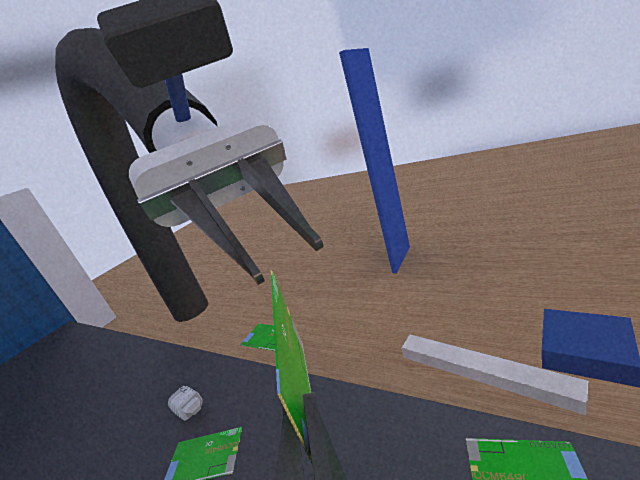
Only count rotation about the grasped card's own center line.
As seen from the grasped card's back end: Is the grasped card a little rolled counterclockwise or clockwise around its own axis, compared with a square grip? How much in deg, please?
counterclockwise, 13°
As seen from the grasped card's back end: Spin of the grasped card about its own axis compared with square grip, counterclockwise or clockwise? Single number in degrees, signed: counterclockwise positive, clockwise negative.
13
